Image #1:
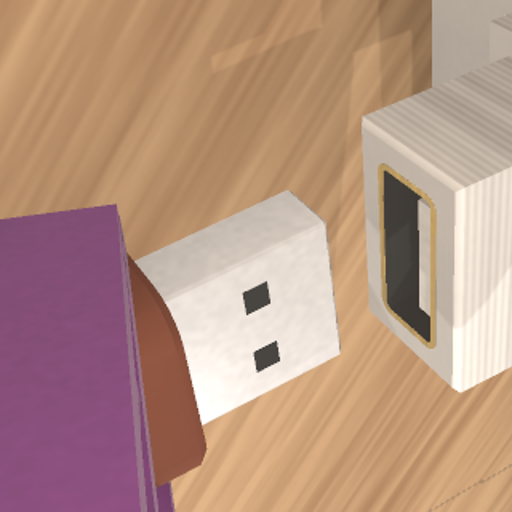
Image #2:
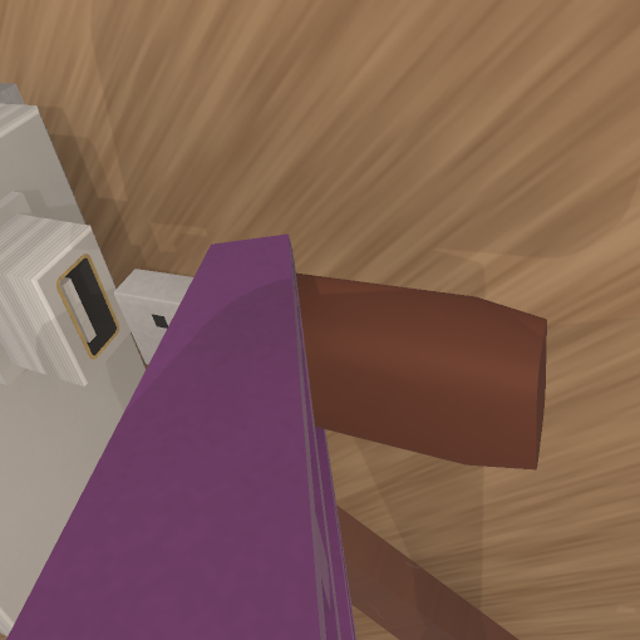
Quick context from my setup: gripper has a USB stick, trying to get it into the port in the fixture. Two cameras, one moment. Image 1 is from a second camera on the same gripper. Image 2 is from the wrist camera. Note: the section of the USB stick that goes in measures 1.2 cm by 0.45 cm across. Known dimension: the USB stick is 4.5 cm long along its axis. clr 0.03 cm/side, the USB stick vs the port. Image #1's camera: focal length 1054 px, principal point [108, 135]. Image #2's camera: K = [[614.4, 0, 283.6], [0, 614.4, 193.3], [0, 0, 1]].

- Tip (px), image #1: [316, 272]
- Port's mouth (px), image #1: [407, 258]
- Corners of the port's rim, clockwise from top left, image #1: [382, 167], [431, 203], [431, 345], [386, 305]
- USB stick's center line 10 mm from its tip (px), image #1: [187, 336]
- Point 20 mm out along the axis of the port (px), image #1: [149, 377]
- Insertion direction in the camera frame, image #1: [0.90, -0.35, 0.27]
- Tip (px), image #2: [139, 317]
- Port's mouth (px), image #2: [89, 307]
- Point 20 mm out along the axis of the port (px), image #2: [227, 340]
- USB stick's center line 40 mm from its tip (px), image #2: [478, 382]
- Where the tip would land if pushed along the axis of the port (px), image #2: [99, 307]
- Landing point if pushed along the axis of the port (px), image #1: [395, 236]
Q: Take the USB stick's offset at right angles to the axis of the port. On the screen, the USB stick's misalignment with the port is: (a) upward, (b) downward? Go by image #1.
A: (a) upward
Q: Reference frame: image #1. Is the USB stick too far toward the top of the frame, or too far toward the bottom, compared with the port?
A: Too far toward the top
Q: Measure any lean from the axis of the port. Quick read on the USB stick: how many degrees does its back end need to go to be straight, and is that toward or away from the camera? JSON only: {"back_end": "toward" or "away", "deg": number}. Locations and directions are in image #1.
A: {"back_end": "toward", "deg": 2.1}
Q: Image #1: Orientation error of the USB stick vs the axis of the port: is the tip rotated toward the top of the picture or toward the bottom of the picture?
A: Up
